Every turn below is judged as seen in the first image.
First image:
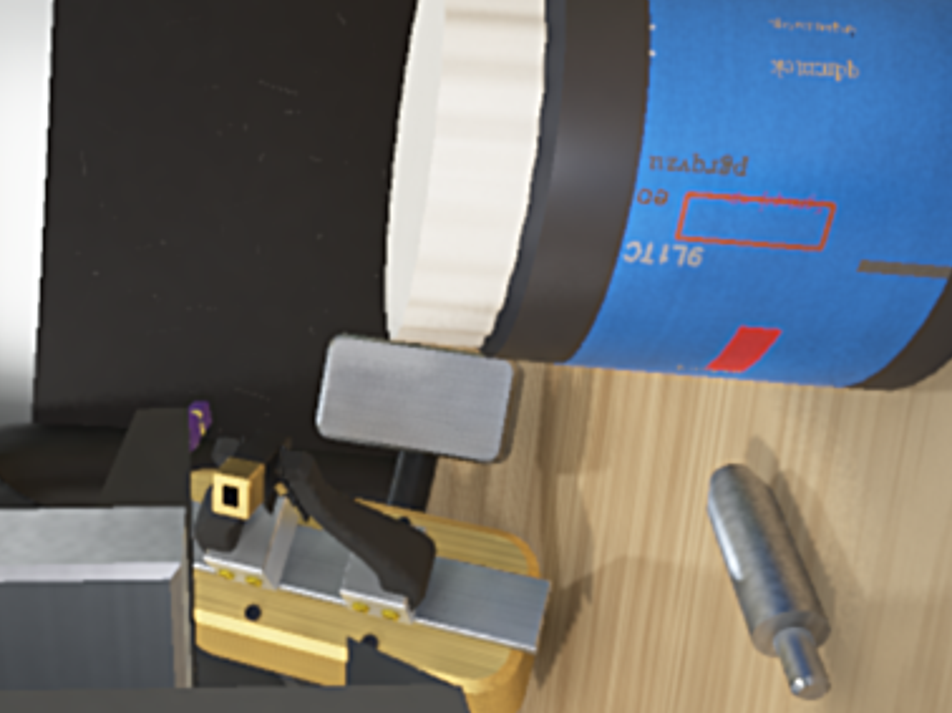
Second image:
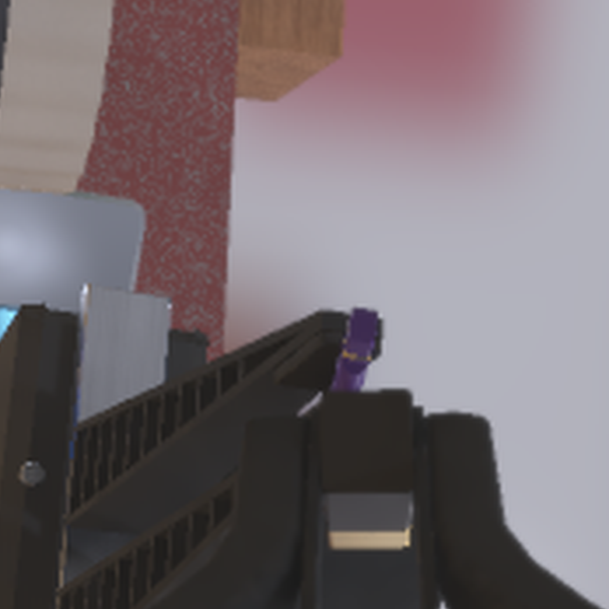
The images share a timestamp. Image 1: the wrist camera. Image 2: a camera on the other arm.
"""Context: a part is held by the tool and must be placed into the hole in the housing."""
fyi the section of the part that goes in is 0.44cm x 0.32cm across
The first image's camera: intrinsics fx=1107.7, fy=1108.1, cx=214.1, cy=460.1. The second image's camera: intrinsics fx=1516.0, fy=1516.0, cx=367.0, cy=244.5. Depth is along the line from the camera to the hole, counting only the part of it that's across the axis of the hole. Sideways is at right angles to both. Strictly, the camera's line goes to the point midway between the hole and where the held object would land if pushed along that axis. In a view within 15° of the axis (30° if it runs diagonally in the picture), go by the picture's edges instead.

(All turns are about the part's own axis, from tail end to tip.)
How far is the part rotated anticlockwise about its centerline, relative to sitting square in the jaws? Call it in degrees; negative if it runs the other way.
8
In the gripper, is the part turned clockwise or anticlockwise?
Anticlockwise
